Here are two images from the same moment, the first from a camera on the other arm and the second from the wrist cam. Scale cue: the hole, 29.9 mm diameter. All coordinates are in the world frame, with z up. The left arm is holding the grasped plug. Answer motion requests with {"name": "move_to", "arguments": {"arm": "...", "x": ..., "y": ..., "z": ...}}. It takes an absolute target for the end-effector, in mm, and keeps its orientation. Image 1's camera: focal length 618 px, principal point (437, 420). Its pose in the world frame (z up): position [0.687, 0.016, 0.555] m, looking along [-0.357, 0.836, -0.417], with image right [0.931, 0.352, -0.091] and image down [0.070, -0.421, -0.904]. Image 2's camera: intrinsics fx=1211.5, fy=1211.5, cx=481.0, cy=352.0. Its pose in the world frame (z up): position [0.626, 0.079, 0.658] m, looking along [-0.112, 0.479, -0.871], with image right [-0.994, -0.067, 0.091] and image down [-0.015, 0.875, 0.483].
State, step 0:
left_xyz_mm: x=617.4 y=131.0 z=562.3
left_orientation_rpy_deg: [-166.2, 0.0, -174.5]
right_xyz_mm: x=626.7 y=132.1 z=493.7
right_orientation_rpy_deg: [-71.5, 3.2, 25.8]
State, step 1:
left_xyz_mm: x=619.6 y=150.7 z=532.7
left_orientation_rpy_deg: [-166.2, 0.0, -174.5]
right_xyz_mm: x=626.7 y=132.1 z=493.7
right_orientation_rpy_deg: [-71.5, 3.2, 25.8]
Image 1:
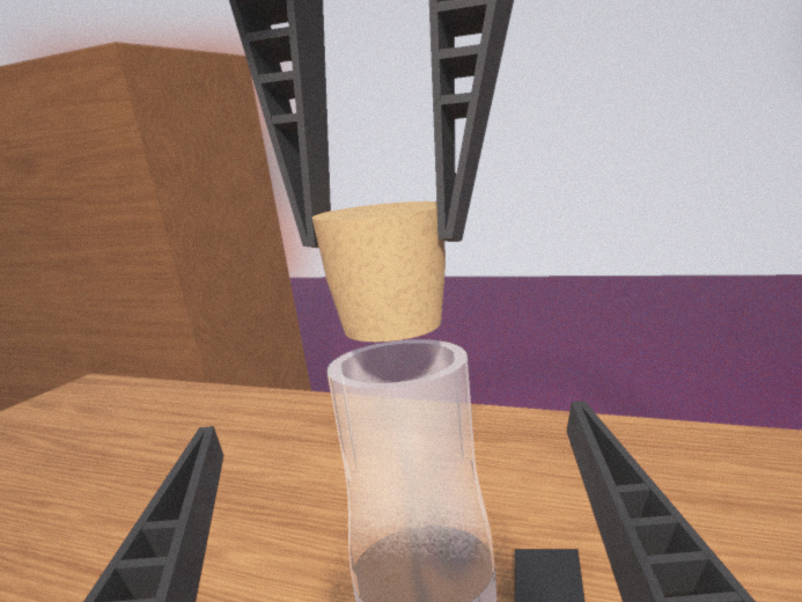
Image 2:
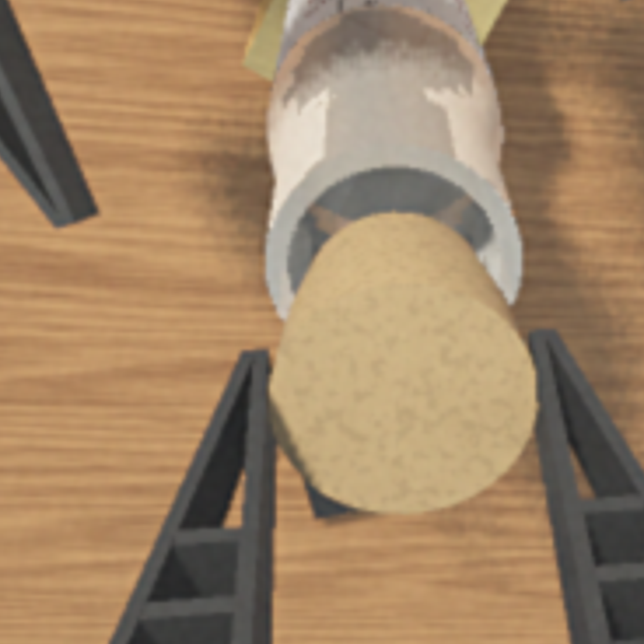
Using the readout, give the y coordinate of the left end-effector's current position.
150.7 mm
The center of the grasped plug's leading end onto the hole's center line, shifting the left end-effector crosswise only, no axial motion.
{"name": "move_to", "arguments": {"arm": "left", "x": 619.6, "y": 150.6, "z": 532.7}}
